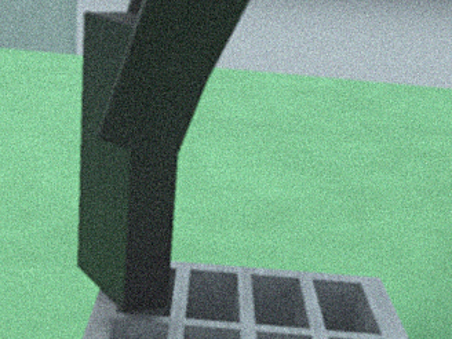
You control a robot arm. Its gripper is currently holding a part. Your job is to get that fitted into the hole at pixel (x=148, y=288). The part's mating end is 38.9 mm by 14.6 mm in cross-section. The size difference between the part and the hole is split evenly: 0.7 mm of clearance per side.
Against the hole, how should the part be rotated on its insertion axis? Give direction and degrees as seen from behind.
Clockwise 29.3°
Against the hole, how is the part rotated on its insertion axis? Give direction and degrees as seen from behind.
Anticlockwise 29.3°
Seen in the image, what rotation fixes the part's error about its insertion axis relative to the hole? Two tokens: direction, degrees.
clockwise 29.3
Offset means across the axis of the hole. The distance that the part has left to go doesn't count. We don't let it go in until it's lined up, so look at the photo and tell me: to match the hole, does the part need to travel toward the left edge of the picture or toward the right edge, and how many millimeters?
Toward the right edge, 8.9 mm
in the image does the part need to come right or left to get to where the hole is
right
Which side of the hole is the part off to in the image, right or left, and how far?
Left, 8.9 mm
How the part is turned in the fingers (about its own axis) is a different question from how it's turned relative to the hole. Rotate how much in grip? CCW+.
-21.0°
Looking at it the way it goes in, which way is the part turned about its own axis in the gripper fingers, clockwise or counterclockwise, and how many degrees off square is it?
21.0° counterclockwise
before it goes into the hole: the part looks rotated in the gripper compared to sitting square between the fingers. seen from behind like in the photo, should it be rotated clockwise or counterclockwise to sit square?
clockwise
